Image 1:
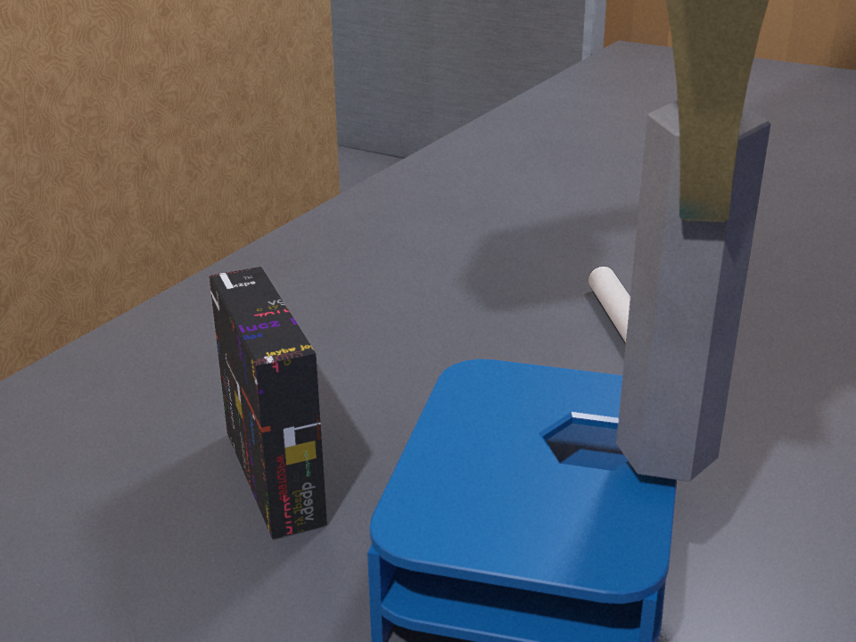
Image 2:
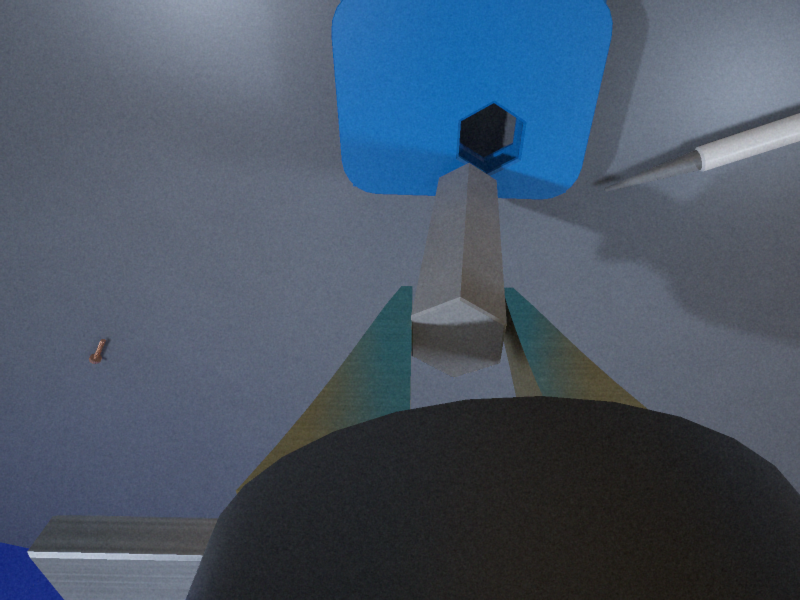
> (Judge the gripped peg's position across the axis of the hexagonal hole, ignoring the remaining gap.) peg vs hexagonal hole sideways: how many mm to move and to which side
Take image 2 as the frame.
12 mm, right
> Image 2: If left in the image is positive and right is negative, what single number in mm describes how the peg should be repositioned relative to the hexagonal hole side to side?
-12 mm
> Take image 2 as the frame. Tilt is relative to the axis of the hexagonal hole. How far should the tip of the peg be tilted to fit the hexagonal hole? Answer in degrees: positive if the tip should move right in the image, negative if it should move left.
-3°
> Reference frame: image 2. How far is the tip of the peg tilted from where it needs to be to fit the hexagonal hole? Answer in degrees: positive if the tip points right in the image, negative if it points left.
+3°
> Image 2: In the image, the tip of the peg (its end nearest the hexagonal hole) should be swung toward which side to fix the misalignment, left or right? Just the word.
left
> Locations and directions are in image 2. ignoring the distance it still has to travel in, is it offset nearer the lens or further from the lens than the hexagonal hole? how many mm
further from the lens, 18 mm
